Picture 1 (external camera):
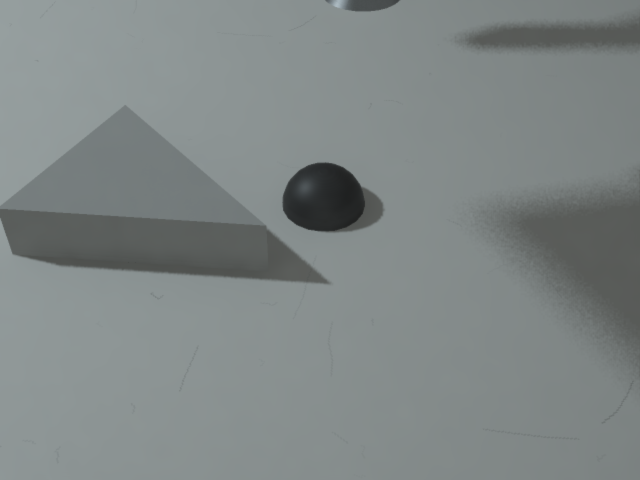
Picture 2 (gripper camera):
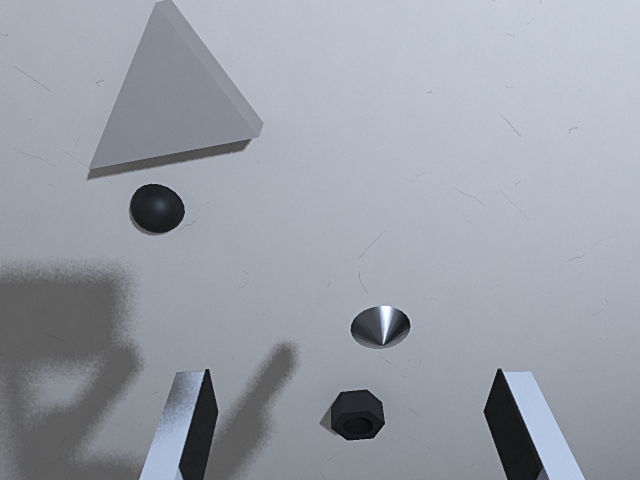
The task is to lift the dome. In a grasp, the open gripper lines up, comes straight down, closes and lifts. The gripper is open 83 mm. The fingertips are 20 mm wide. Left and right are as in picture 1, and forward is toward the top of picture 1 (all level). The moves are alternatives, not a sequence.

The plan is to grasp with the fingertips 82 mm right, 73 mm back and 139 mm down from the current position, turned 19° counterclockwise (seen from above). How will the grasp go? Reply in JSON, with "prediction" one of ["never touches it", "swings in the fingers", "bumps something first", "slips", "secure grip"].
{"prediction": "slips"}

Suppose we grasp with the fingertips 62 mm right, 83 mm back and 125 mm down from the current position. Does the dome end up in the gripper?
No
